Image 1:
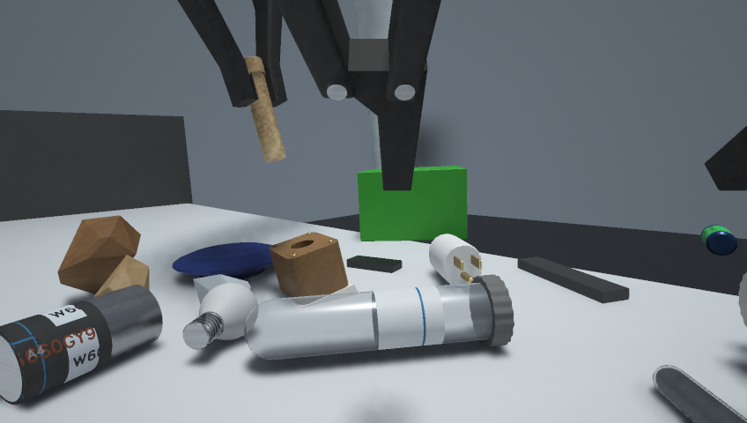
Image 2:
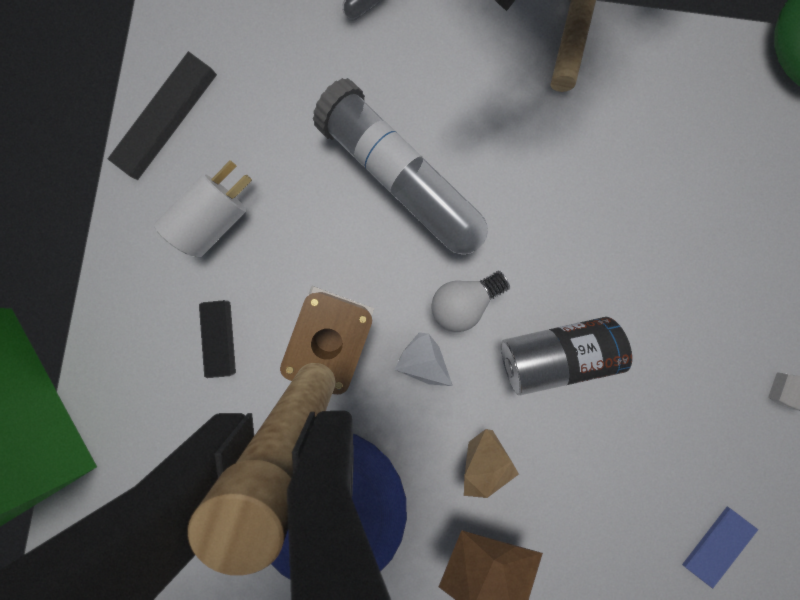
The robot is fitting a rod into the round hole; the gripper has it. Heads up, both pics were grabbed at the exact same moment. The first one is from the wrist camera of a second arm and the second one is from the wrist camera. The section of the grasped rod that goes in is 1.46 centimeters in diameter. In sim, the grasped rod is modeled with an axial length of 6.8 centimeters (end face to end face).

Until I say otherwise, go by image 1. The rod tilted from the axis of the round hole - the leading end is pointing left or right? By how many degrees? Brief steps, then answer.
Leading end at (275, 159)
50 mm back along its center line: (256, 87)
If it were straight, that would be at (255, 84)
The difference has a component of 0.2 px left
At about 1.54 px/mm, that's 0.2 / 1.54 = 0.1 mm
Its back end leans asin(0.1 / 50) = 0° that way
Answer: 0 degrees
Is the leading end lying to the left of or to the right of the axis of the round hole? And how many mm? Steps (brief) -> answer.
Leading end at (275, 159), round hole at (302, 244)
Gap along the axis ≈ 62.0 mm
Pushed straight in, it lands at (298, 244)
Its miss has a component of 3.5 px left
Scale that way ≈ 1.42 px/mm
Offset = 3.5 / 1.42 = 2.5 mm
Answer: left, 2.5 mm
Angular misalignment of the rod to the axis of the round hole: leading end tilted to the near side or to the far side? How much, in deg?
near side, 10 degrees
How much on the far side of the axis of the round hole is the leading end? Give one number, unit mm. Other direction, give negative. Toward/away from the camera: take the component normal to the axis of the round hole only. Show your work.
Leading end at (275, 159), round hole at (302, 244)
Gap along the axis ≈ 62.0 mm
Pushed straight in, it lands at (298, 244)
Its miss has a component of 1.1 px to the far side
Scale that way ≈ 0.36 px/mm
Offset = 1.1 / 0.36 = 3.1 mm
Answer: 3.1
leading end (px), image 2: (315, 381)
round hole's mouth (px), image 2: (326, 344)
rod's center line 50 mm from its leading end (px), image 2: (269, 471)
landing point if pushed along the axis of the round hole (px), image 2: (327, 351)
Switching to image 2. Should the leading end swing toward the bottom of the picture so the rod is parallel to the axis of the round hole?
yes
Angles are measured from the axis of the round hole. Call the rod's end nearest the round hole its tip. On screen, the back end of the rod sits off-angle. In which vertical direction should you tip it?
Up
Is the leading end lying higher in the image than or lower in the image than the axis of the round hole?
lower
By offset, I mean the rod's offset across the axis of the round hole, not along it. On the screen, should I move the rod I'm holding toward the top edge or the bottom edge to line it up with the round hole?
top
